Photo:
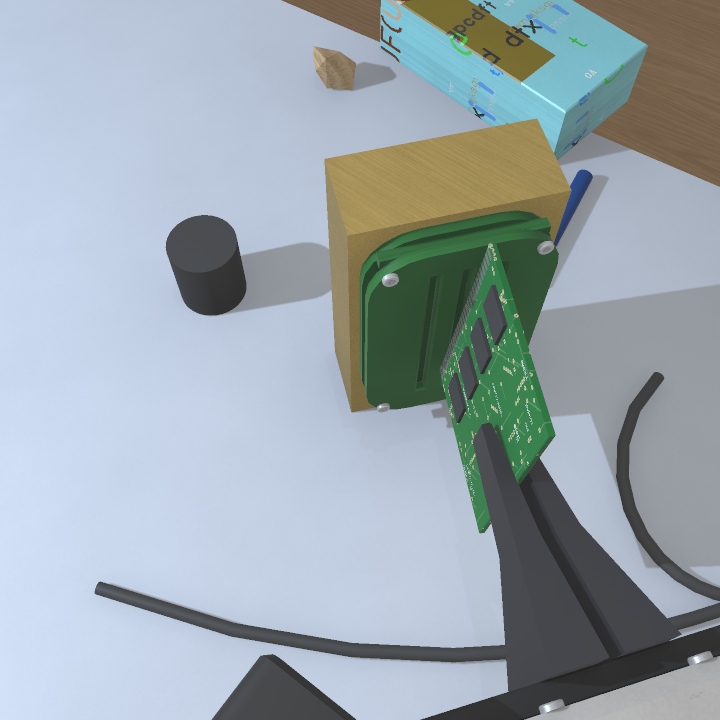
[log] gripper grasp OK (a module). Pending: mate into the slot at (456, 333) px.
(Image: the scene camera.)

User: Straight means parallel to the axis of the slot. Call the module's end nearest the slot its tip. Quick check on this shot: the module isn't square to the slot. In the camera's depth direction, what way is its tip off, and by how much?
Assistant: Away from the camera, 2°

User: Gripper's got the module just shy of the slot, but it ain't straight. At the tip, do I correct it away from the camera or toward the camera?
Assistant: Toward

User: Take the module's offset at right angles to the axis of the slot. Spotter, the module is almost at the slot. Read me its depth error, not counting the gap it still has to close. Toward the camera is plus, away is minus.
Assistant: +11 mm

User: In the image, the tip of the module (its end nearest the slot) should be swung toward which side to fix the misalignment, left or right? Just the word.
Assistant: left

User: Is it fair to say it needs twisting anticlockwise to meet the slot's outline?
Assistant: Yes

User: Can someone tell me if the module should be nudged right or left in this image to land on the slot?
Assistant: It should be nudged left.
